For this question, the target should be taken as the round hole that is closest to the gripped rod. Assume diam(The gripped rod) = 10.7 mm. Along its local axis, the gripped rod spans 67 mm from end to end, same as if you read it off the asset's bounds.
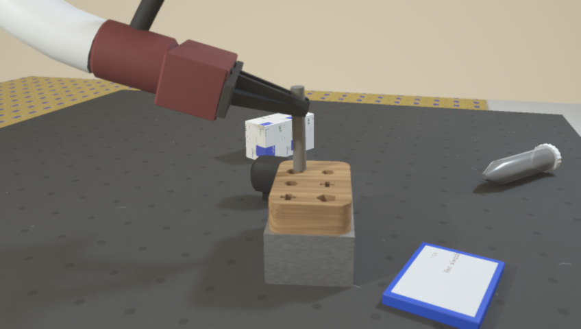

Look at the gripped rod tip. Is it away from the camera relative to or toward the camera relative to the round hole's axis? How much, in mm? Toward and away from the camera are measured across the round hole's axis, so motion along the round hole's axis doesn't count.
Can't tell exactly from this view: somewhere between 2.0 mm toward and 9.0 mm away. I'd look again from closer, or from another side.

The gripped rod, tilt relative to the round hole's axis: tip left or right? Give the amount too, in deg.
Right, 1.6°

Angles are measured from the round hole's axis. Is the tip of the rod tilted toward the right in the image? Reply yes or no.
yes

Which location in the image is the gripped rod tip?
(299, 168)

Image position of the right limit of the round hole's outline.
(302, 171)

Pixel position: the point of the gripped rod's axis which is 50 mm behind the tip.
(298, 108)

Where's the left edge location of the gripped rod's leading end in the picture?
(293, 168)

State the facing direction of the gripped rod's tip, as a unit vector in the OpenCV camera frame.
[0.03, 0.93, 0.36]

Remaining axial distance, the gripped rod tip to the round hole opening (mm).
1.9 mm

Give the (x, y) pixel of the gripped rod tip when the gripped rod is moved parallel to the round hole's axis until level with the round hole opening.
(299, 171)
